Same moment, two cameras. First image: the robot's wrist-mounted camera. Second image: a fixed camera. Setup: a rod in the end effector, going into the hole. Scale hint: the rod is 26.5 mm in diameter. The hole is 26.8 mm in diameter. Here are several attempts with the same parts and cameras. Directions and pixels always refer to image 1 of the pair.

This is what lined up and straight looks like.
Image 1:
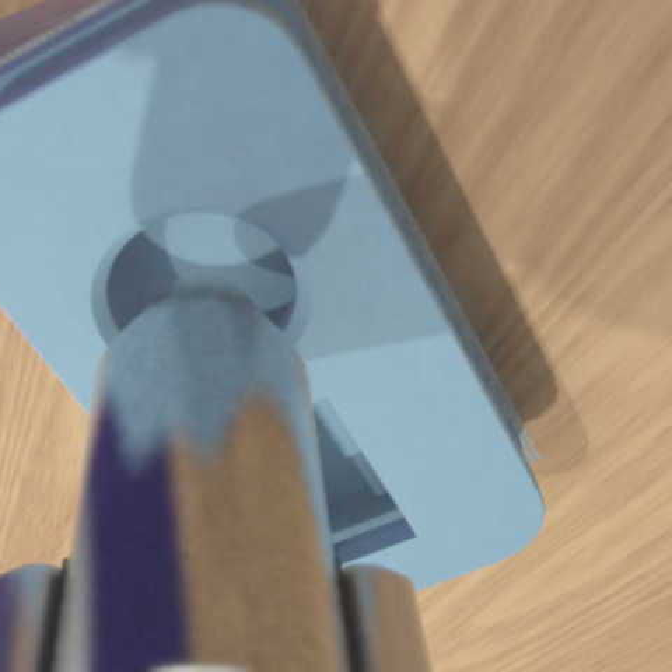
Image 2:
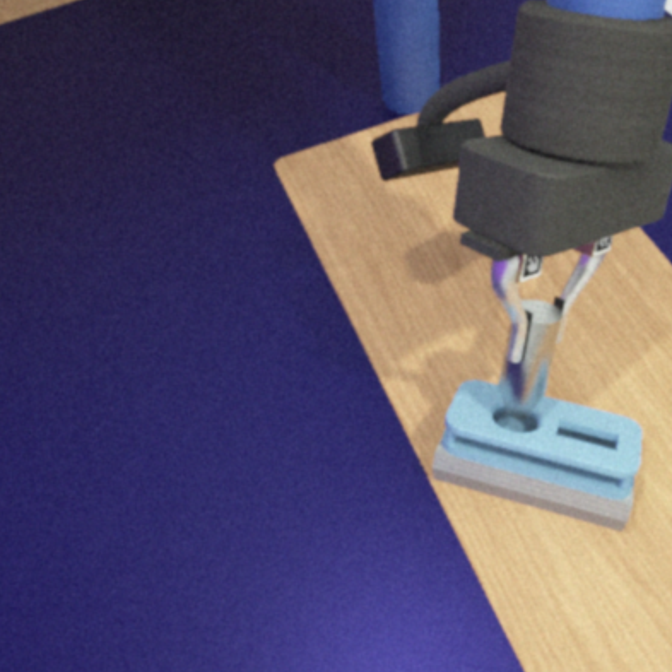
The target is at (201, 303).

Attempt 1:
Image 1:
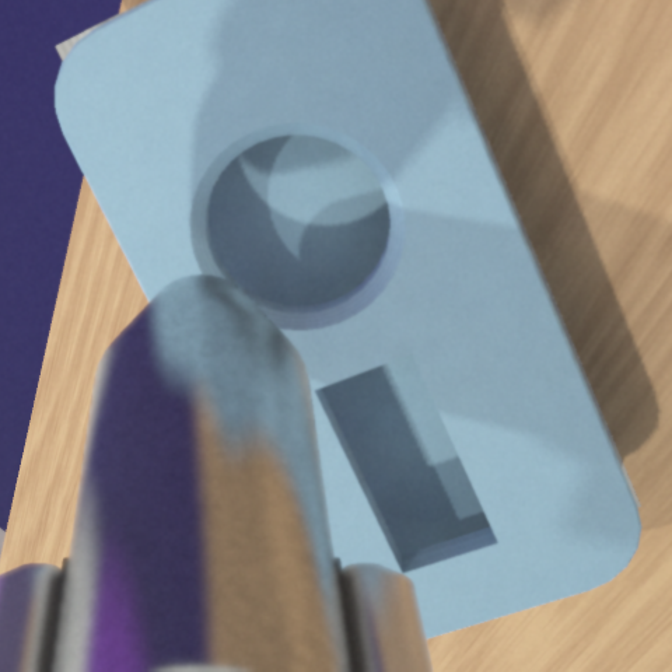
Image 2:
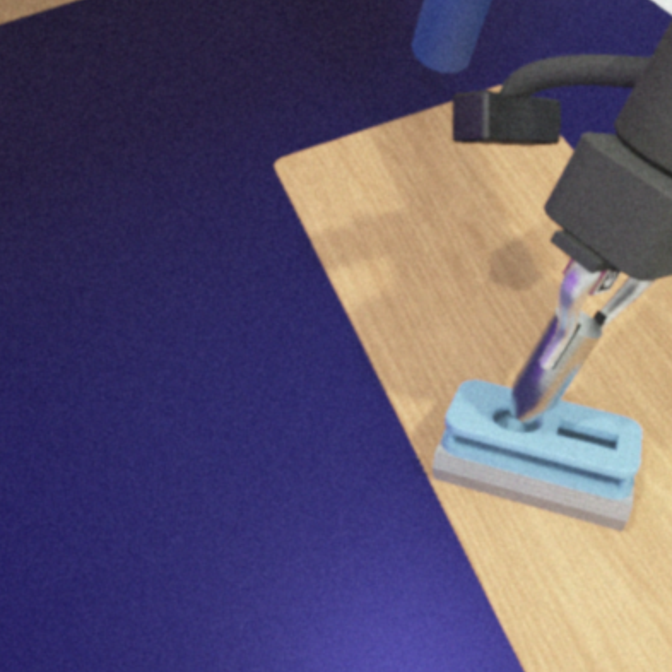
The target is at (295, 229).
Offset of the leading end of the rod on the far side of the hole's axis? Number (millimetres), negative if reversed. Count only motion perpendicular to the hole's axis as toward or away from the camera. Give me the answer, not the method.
13
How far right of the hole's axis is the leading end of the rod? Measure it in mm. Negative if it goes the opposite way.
-8
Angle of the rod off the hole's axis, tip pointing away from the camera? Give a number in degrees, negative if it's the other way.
-12
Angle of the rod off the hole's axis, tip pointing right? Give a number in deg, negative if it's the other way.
-13
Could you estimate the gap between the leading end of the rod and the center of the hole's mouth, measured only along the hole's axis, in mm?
13 mm

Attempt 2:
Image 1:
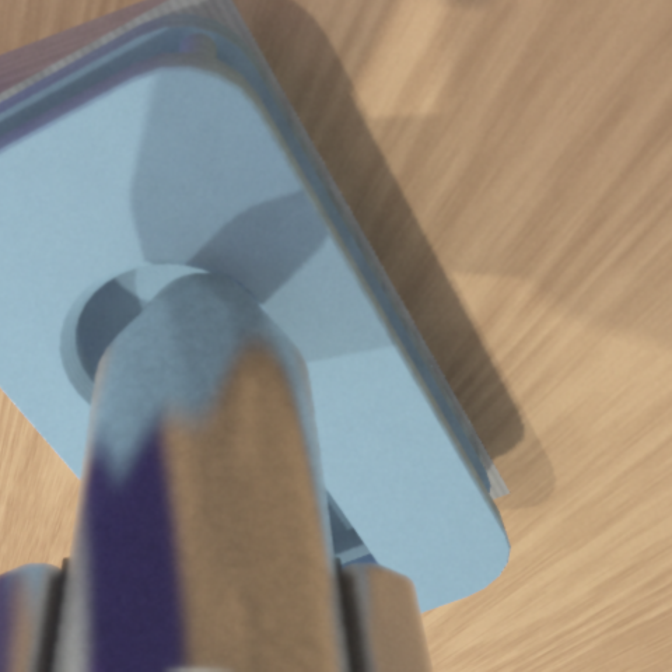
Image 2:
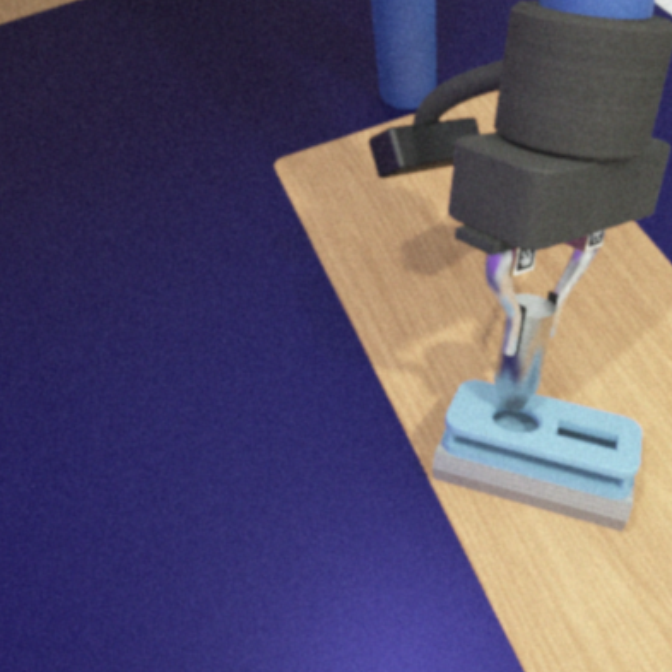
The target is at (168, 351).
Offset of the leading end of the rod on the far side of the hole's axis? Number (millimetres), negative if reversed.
-8
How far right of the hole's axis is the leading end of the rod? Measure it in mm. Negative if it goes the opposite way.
5
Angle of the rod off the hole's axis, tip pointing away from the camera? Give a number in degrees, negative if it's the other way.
0
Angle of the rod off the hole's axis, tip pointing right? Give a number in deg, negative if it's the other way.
0
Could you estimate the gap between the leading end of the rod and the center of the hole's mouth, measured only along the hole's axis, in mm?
2 mm

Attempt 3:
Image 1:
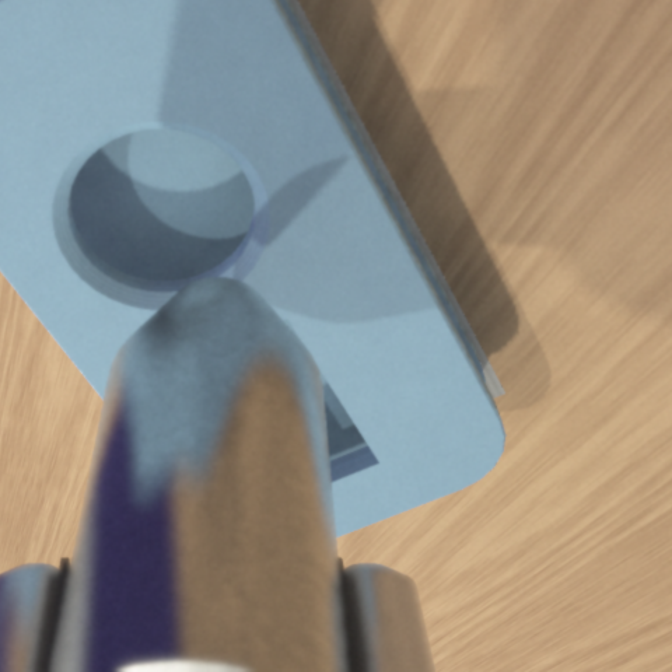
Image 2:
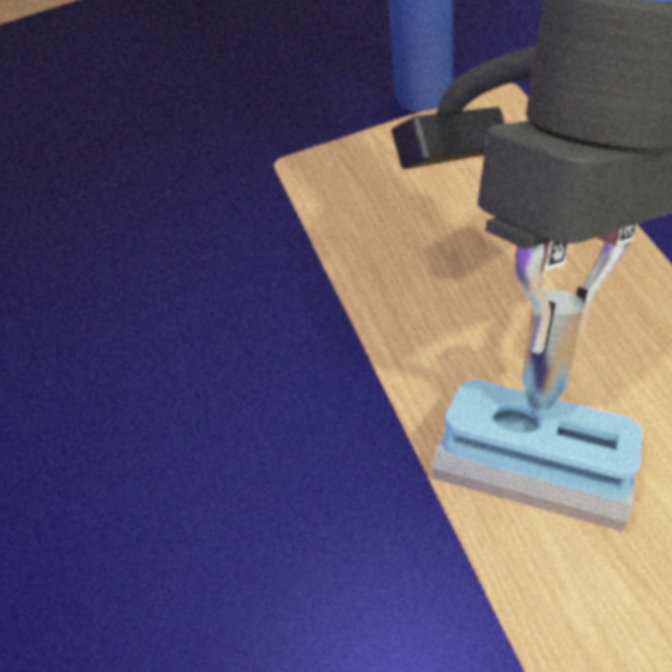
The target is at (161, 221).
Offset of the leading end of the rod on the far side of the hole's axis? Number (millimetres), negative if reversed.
9
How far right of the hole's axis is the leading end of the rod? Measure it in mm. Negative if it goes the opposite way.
8
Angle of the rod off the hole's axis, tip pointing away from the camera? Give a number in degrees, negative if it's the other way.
0
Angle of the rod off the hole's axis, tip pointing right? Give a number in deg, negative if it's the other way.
3
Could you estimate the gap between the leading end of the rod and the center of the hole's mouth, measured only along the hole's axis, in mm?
12 mm

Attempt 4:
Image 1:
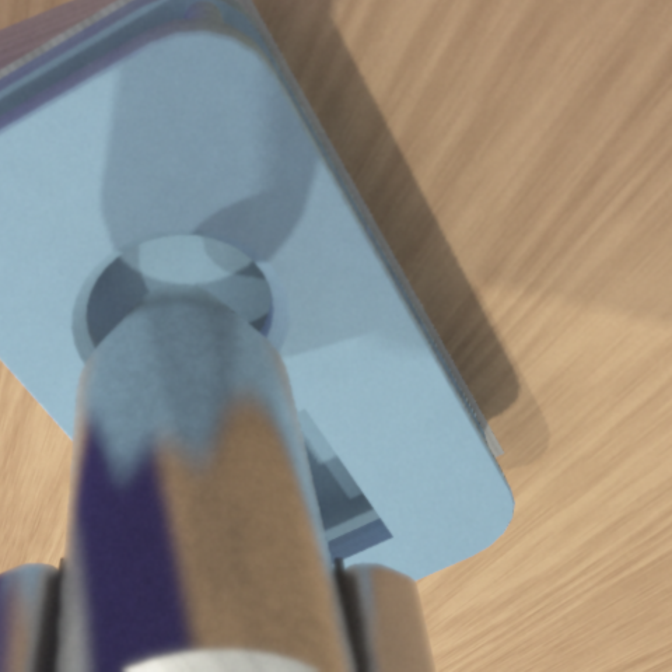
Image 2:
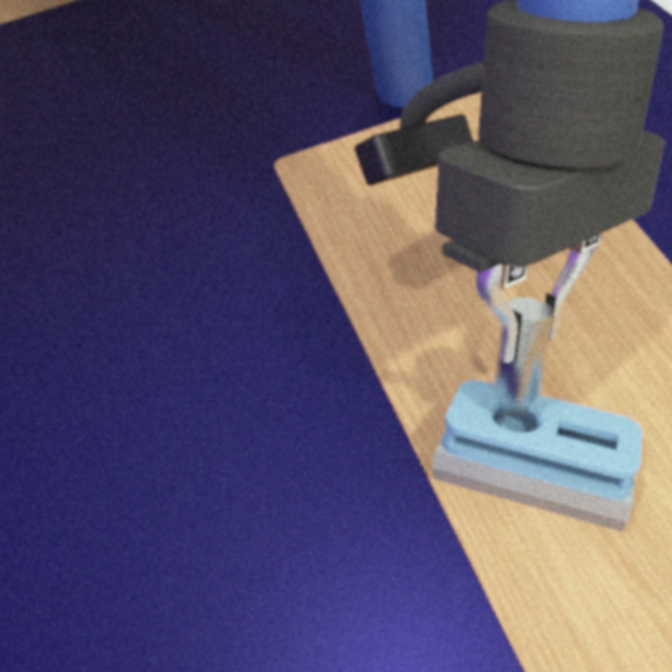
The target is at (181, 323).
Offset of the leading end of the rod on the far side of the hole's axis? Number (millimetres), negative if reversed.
-2
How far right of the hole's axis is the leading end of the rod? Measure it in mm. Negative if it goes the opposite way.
0
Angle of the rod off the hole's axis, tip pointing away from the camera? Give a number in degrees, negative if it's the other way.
2
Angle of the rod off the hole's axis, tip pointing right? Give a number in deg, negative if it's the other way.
1
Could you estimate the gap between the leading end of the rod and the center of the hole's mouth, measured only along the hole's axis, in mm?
4 mm
